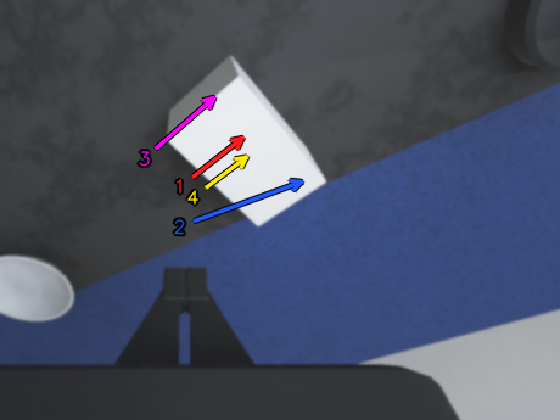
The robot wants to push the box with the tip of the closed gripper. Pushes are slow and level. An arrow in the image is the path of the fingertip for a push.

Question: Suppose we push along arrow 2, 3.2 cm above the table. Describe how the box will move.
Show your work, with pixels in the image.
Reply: The push goes from [194, 220] to [301, 181].
In the image, it goes mostly right.
The center of mass is at [245, 144]. Projected to the push's height, it's at [246, 150].
The push's line passes below the center of mass.
Pushing right, below the center of mass, turns it counterclockwise.
Answer: It slides, and turns counterclockwise by about 40° (seen from above).
